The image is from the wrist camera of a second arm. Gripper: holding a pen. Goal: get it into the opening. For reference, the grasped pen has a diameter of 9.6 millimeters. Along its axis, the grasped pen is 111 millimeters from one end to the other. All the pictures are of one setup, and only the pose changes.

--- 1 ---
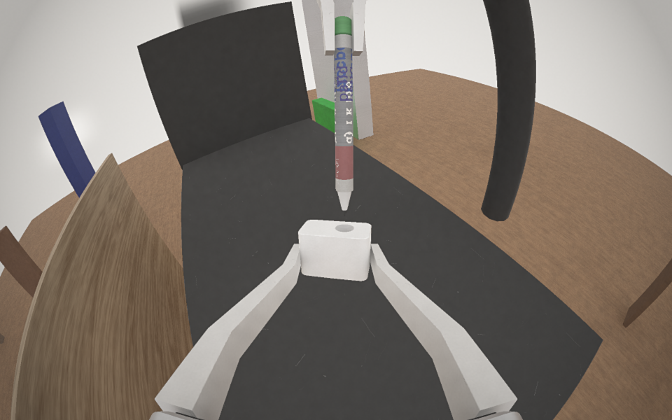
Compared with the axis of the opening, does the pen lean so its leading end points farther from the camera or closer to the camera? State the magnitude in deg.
0 degrees
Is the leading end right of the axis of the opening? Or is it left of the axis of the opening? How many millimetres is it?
0.0 mm
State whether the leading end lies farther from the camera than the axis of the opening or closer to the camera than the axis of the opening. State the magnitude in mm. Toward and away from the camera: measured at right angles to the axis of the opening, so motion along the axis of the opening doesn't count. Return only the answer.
0.0 mm
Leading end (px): [344, 215]
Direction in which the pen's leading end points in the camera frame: [0.01, 0.94, 0.34]

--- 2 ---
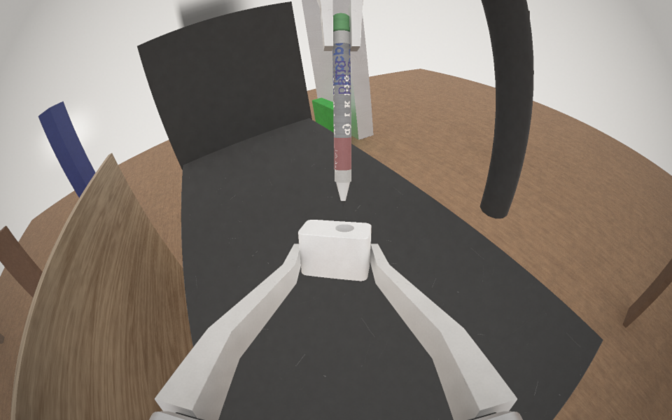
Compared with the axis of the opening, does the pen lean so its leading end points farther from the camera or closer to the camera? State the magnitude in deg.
0 degrees
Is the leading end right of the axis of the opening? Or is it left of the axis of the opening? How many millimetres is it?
Left, 0.8 mm
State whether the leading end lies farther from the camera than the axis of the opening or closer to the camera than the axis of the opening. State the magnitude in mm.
Farther, 4.7 mm
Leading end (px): [343, 206]
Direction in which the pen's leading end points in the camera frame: [0.01, 0.94, 0.33]
